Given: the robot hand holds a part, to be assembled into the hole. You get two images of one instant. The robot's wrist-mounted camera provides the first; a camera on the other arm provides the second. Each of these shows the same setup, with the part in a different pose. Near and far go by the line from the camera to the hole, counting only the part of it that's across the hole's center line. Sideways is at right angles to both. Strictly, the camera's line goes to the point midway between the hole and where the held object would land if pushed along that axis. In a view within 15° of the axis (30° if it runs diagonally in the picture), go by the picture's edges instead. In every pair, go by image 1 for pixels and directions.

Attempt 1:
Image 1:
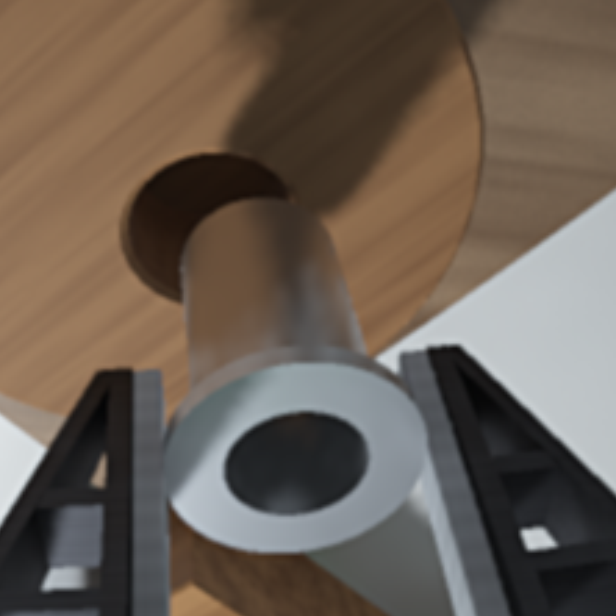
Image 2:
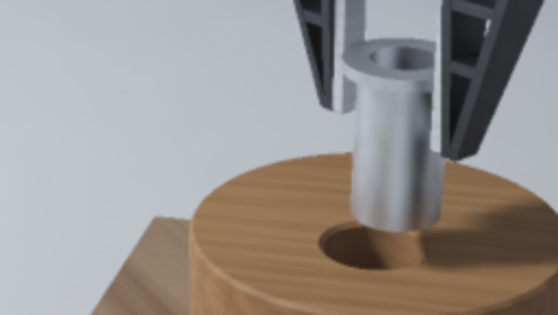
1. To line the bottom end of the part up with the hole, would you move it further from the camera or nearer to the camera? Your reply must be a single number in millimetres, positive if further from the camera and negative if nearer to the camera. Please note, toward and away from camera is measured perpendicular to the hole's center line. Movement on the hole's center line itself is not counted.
0.3
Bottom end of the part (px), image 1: (259, 265)

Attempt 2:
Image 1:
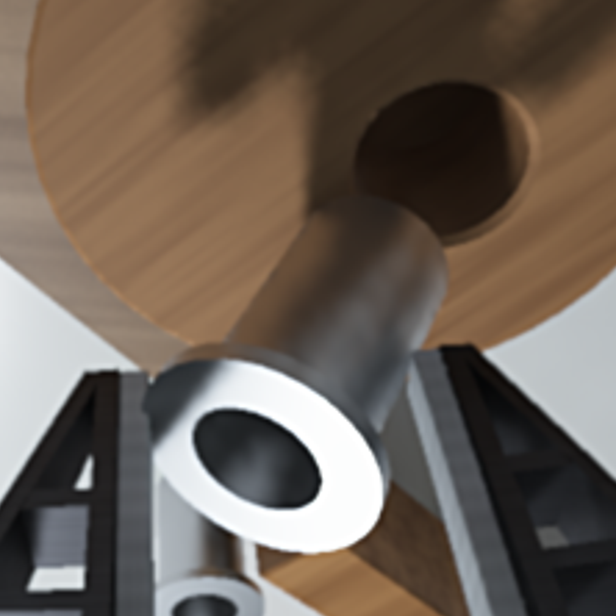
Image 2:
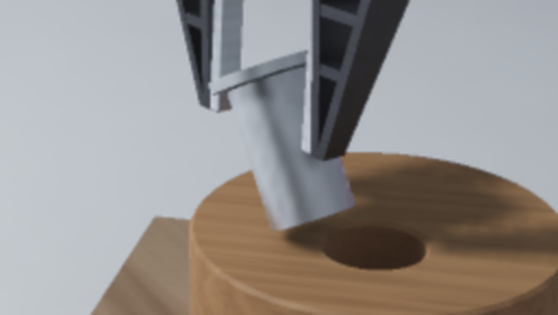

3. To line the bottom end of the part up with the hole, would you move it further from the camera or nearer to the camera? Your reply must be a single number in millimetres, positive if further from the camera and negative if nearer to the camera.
-4.5
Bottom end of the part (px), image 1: (373, 263)

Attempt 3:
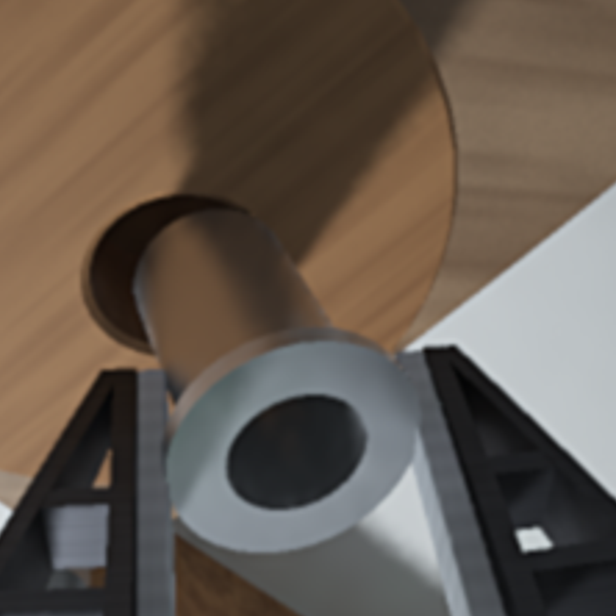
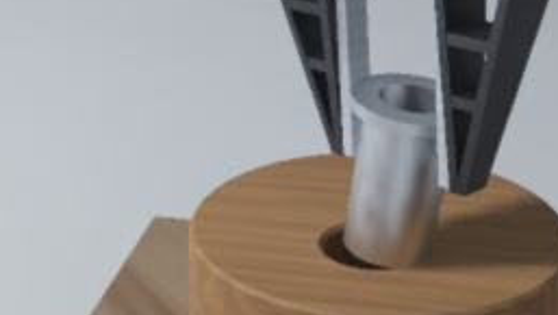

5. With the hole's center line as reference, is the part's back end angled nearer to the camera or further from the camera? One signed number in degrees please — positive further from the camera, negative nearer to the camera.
-2
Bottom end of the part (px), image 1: (211, 279)

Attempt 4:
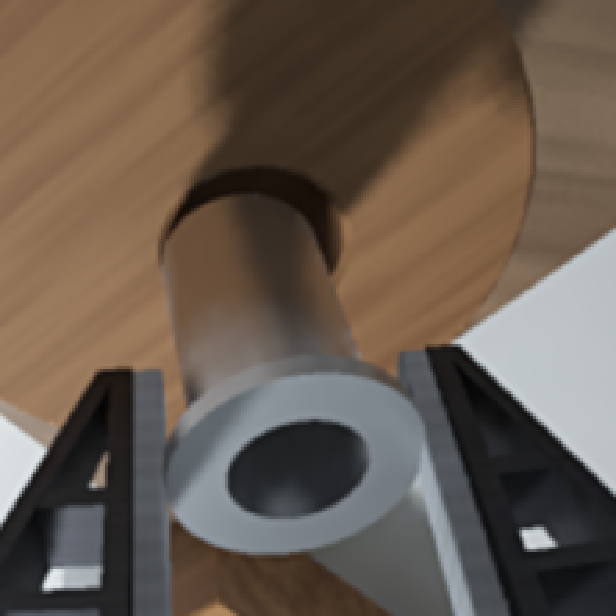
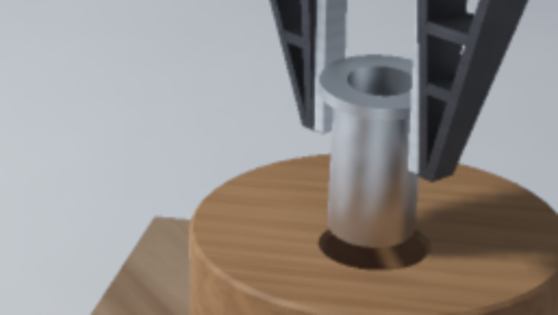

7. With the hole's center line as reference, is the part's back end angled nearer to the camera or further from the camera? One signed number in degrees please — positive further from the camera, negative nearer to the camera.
3

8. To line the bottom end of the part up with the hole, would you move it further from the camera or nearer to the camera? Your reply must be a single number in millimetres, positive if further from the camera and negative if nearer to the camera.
1.0
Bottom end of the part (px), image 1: (239, 260)

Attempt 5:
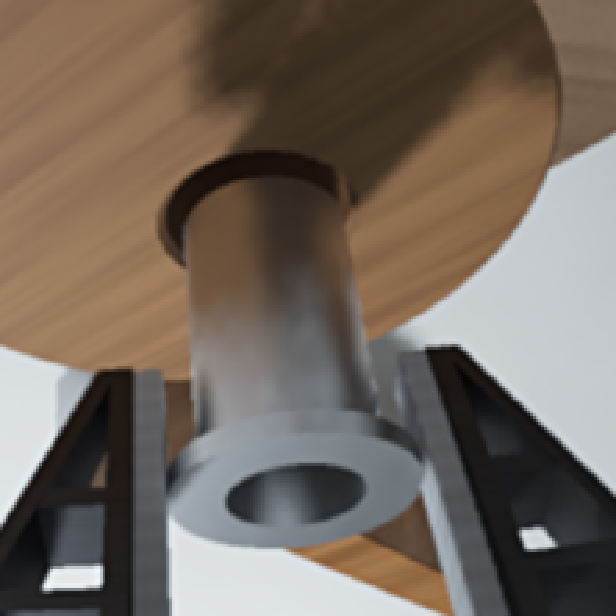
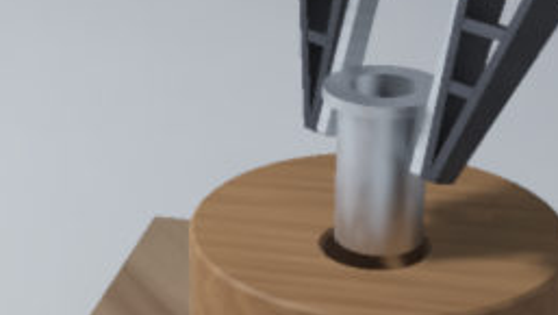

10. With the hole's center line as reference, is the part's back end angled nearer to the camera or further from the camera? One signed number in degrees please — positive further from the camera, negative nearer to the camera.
0

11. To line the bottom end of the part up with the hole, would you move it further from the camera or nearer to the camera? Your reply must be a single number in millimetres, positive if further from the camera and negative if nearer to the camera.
0.4
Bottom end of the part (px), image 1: (264, 232)

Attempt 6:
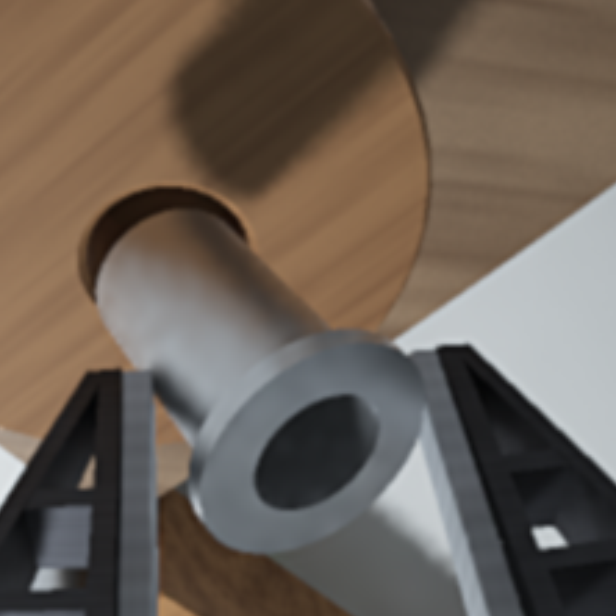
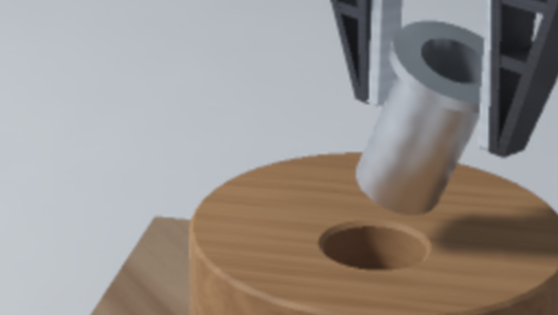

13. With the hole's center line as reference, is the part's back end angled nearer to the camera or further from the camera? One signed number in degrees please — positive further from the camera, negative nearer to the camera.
-1

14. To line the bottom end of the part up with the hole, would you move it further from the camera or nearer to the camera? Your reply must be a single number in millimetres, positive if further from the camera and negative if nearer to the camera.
4.9
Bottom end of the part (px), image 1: (169, 279)
